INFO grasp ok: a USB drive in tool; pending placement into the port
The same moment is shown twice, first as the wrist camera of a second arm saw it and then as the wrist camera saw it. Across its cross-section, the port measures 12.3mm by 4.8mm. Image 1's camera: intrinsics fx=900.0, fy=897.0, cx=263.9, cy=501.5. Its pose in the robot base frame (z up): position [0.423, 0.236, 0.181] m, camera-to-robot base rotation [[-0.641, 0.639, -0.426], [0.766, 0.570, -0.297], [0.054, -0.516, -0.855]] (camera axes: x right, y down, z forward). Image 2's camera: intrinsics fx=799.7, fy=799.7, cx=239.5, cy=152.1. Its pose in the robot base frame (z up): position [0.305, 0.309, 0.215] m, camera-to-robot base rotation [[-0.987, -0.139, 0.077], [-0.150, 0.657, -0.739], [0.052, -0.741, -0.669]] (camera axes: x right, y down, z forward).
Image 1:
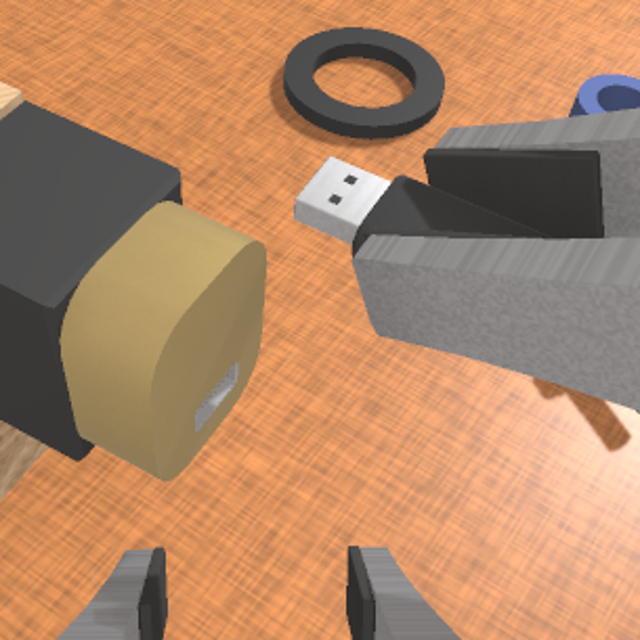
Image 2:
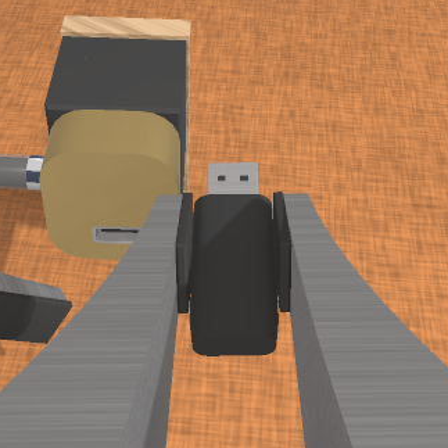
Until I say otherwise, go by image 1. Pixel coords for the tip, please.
[311, 187]

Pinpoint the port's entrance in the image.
[216, 396]

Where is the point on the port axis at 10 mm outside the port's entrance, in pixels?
[266, 421]

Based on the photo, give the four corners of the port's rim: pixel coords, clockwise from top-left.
[235, 364], [234, 382], [197, 428], [197, 412]

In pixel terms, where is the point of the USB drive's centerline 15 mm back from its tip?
[392, 222]

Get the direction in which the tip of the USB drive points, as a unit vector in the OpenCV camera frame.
[-0.86, -0.46, 0.22]

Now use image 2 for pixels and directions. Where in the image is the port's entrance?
[119, 235]

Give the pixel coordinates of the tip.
[232, 168]

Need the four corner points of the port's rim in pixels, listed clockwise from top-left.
[95, 228], [142, 229], [143, 241], [96, 240]

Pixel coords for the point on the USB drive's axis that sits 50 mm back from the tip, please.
[234, 342]

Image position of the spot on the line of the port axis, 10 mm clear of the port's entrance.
[115, 264]

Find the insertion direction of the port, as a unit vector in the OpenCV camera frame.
[-0.01, -0.67, 0.74]

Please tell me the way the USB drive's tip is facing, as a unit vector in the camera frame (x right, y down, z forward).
[-0.01, -0.67, 0.74]

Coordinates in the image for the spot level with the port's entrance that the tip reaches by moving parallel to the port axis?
[232, 168]

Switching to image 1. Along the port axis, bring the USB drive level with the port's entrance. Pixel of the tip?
[310, 186]

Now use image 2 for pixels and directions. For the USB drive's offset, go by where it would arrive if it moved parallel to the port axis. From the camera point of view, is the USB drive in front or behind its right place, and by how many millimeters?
In front, 27 mm

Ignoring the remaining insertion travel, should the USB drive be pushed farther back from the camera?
Yes.

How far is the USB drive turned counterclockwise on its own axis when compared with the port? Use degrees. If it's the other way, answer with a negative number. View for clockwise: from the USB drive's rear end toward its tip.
3

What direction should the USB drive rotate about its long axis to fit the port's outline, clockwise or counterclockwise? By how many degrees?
clockwise, 3°

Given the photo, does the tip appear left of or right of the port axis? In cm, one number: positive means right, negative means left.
2.7

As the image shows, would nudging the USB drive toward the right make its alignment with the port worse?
Yes
